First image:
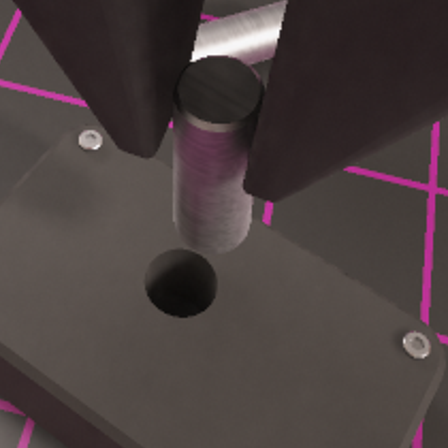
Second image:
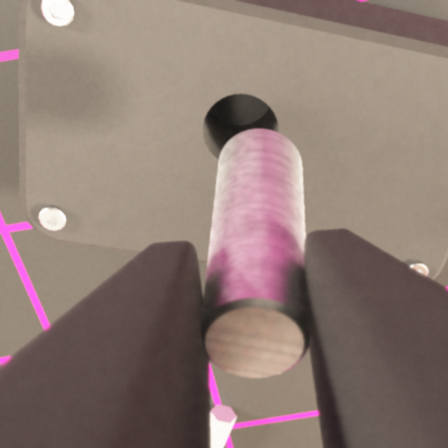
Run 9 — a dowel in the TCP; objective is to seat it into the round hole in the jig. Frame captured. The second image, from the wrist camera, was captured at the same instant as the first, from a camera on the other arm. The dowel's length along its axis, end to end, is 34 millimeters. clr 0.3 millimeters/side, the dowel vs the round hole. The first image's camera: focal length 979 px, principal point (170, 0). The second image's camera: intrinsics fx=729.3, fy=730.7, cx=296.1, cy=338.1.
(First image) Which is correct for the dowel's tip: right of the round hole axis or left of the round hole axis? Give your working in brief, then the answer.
Leading end at (212, 220), round hole at (181, 282)
Gap along the axis ≈ 16.9 mm
Pushed straight in, it lands at (199, 275)
Its miss has a component of 16.5 px right
Scale that way ≈ 6.34 px/mm
Offset = 16.5 / 6.34 = 2.6 mm
Final answer: Right
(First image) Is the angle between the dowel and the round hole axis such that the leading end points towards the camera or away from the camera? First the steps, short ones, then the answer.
If it were straight, the dowel would be seen about 31° from end-on
It's seen about 27° from end-on
Its rear end leans 31 - 27 = 4° towards the camera, so its leading end points away from the camera
Final answer: Away
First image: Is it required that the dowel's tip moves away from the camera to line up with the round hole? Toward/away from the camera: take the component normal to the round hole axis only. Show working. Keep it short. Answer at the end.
The first image: leading end at (212, 220), round hole at (181, 282)
The second image: leading end at (260, 164), round hole at (241, 131)
Let g be the gap along the axis, d the offset away from the first image's camera, and s the offset to the right in the first image
s ≈ 2.6 mm
In the first image it looks 9.4 mm out along the axis: 0.46 g + 0.89 d - 0.02 s = 9.4
In the second image it looks 4.3 mm out along the axis: 0.38 g - 0.91 d - 0.13 s = 4.3
Solving: g = 16.8 mm, d = 1.9 mm
Final answer: No
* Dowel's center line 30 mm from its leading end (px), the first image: (218, 109)
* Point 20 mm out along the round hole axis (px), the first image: (194, 217)
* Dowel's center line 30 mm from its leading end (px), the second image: (255, 315)
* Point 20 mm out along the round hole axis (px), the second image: (244, 192)
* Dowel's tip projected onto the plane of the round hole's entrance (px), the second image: (255, 116)
